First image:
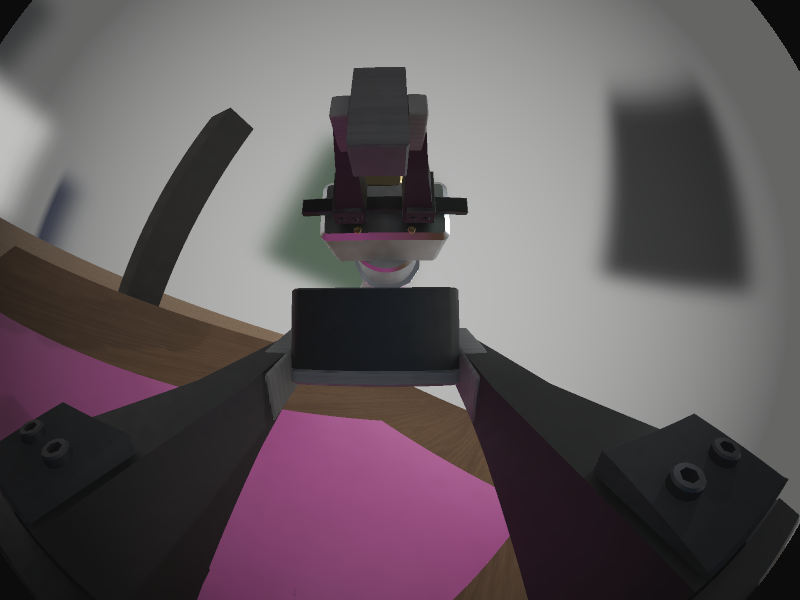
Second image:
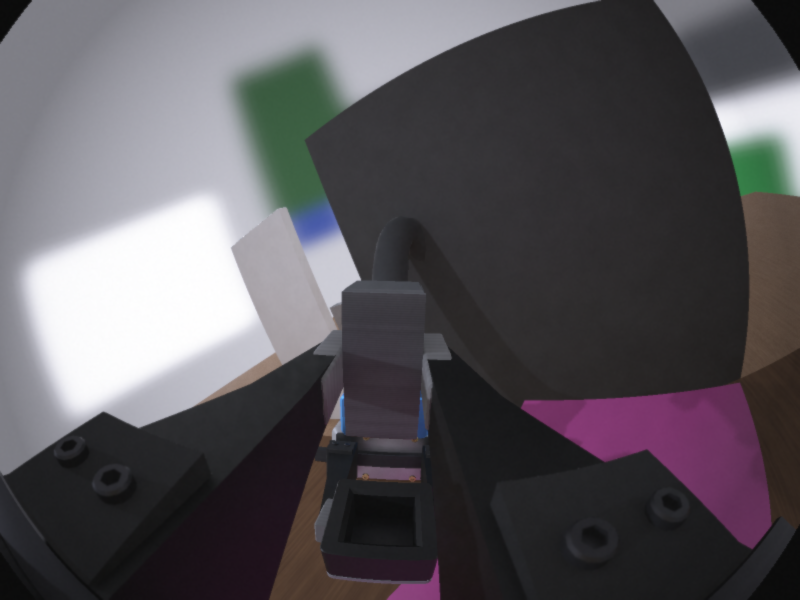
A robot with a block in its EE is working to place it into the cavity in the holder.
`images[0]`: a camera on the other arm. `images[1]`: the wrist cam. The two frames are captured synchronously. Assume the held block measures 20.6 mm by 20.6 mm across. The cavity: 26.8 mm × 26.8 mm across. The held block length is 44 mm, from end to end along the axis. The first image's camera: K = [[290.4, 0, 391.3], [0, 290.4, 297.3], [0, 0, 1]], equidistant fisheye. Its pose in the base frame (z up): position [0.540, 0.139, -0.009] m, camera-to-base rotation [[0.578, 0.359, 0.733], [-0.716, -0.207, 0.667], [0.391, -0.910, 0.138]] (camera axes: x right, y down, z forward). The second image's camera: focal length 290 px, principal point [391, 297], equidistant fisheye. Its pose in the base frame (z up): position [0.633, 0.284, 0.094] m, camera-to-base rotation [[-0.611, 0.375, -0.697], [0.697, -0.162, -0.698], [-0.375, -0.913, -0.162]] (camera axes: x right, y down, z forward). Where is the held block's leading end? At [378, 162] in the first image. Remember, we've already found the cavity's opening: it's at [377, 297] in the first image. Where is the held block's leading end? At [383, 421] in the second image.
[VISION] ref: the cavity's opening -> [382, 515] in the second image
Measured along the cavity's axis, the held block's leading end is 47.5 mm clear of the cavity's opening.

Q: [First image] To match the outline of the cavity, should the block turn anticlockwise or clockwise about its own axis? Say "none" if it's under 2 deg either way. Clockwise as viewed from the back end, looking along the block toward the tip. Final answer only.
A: none

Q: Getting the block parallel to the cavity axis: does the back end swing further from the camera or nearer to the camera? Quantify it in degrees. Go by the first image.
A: 0 deg

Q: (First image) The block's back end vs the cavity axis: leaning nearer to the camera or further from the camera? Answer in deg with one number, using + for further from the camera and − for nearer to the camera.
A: 0

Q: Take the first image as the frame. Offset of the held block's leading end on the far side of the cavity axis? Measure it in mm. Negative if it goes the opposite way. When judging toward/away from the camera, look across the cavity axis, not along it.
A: -2.0

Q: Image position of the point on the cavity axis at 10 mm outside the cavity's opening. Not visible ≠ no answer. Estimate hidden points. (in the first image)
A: [377, 266]

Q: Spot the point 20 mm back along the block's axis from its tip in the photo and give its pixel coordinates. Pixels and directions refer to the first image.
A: [379, 121]

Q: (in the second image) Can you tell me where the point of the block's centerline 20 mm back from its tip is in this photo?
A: [384, 364]

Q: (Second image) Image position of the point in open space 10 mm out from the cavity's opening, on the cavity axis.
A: [382, 501]

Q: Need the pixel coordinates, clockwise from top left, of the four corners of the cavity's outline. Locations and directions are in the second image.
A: [353, 490], [415, 494], [416, 542], [343, 538]

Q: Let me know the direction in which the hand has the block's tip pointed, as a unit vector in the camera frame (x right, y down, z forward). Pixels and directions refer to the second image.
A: [-0.02, 0.99, 0.16]

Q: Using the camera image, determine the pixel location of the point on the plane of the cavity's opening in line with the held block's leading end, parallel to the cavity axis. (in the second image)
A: [382, 512]

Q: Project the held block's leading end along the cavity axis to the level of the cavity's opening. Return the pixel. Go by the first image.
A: [377, 297]
